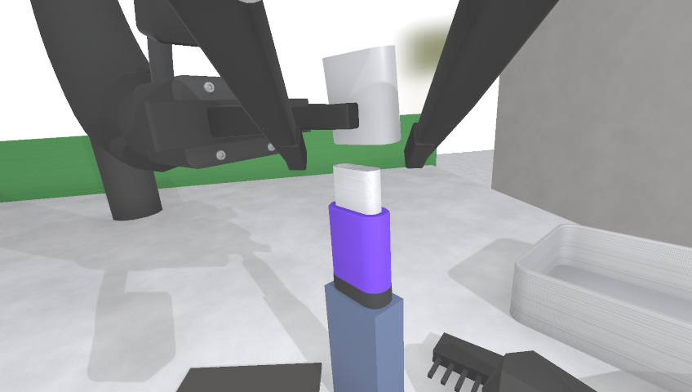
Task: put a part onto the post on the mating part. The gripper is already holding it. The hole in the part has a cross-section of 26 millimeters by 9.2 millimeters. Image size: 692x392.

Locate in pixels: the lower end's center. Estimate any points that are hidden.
[366, 141]
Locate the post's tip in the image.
[355, 167]
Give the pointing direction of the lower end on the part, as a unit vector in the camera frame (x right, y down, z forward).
[0.13, 0.93, 0.34]
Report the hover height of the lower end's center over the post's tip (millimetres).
10.8
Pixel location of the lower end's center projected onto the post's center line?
[354, 141]
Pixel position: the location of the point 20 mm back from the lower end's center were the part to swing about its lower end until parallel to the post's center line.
[364, 90]
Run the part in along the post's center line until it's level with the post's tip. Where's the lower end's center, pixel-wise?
[367, 167]
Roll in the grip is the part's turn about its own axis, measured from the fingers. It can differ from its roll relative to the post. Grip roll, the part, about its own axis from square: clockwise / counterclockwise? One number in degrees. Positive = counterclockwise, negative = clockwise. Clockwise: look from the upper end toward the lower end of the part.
0.0
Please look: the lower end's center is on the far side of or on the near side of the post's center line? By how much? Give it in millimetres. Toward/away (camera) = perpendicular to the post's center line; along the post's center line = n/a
Unclear from this view: somewhere between 7.0 mm to the near side and 3.0 mm to the far side. I'd look again from closer, or from another side.
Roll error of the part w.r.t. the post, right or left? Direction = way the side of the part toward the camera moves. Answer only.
right
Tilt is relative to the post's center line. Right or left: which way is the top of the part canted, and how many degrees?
Left, 3.9 degrees
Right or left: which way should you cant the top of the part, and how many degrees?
Right, 3.9 degrees
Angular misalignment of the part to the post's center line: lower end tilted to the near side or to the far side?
far side
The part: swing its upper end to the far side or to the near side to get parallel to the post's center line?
far side
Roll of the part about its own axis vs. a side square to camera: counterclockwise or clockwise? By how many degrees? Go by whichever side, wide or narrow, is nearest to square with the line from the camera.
34.6° clockwise
